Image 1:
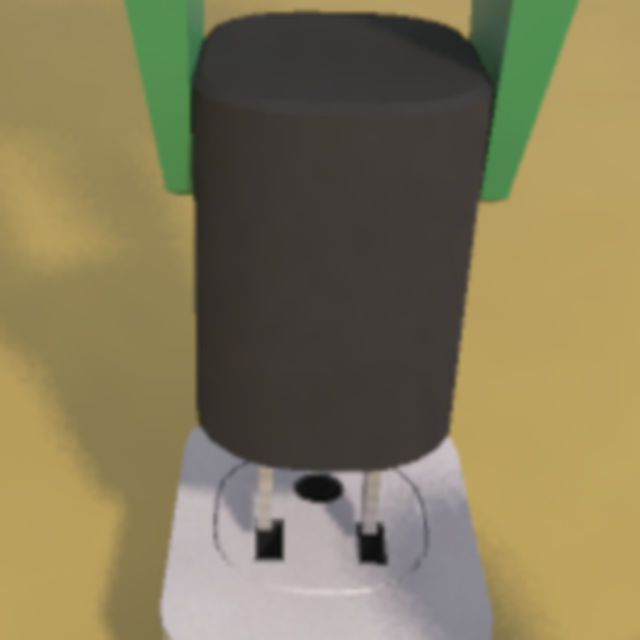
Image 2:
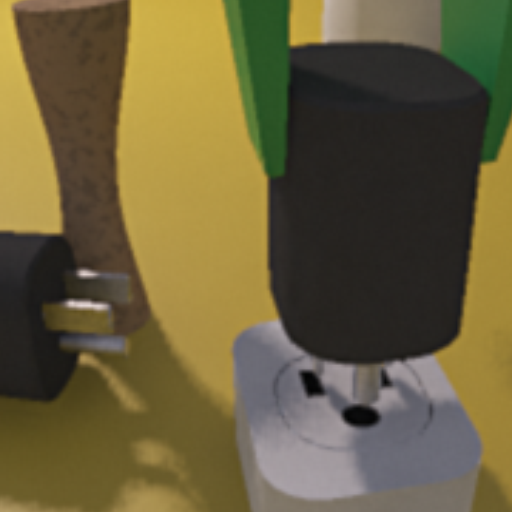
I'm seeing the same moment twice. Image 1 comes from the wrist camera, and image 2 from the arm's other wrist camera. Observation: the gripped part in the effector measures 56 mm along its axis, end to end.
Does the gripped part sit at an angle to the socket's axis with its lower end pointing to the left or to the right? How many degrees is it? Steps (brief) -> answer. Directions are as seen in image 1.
Lower end at (315, 492)
50 mm back along its center line: (336, 107)
If it were straight, that would be at (335, 108)
The difference has a component of 1.4 px to the right
At about 9.59 px/mm, that's 1.4 / 9.59 = 0.1 mm
Its tail end leans asin(0.1 / 50) = 0° that way
Answer: 0 degrees
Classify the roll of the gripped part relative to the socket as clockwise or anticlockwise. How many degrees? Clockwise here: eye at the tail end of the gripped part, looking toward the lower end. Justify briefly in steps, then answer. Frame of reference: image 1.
Across its lower end, its midline runs from (260, 490) to (371, 494)
Matched to the socket, that would run from (260, 490) to (371, 494)
So it's rolled about 0°
Answer: 0 degrees
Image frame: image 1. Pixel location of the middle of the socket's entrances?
(319, 515)
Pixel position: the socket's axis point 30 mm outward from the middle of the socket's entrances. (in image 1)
(330, 309)
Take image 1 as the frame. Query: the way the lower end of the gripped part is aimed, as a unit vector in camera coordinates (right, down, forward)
[-0.01, 0.86, 0.51]
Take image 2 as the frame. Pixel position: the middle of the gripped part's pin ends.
(357, 378)
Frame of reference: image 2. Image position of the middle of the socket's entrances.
(352, 395)
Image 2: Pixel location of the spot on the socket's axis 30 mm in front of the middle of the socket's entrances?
(360, 247)
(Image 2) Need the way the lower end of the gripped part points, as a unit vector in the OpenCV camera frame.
[-0.01, 0.86, 0.51]
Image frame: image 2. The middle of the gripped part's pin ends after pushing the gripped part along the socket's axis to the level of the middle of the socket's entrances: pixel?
(356, 395)
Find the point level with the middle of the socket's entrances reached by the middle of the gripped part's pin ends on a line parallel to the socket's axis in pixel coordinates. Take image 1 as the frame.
(314, 515)
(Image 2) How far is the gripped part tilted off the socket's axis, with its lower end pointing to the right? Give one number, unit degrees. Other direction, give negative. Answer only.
0
